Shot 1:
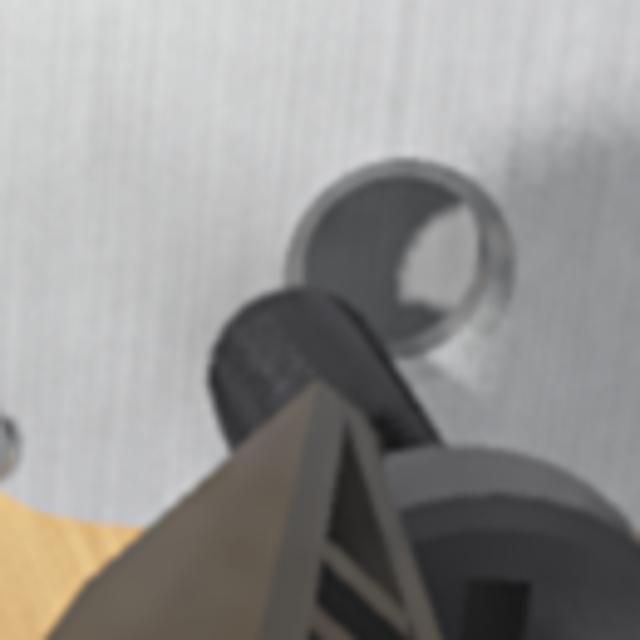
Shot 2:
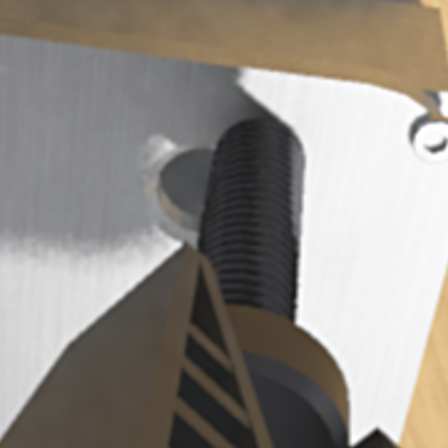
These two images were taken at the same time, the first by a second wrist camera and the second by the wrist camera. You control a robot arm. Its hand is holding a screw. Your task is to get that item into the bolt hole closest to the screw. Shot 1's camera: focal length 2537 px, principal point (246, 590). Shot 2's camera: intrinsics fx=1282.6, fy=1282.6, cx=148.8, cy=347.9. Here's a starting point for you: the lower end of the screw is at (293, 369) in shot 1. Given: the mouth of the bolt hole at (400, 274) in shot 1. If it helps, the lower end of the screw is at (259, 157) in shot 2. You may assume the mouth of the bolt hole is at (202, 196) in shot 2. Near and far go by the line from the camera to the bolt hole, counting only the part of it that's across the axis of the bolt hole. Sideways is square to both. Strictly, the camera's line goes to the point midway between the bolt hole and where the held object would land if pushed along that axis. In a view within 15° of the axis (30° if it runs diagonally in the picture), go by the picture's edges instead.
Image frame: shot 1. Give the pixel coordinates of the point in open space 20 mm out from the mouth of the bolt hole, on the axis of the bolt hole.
(460, 363)
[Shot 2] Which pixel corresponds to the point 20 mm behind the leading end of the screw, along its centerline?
(249, 238)
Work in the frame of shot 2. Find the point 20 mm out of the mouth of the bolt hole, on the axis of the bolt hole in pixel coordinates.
(188, 278)
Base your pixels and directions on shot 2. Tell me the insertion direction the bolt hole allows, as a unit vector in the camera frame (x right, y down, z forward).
[0.12, -0.58, 0.81]
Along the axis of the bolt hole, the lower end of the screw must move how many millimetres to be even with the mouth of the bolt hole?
0.2 mm
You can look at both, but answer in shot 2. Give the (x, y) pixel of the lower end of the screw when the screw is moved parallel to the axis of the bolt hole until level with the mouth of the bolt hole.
(259, 157)
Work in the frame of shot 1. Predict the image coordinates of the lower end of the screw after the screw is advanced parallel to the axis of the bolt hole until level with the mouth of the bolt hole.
(293, 368)
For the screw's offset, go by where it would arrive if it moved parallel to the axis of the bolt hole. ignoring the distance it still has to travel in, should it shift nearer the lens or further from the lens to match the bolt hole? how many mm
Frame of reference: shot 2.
further from the lens, 6.8 mm
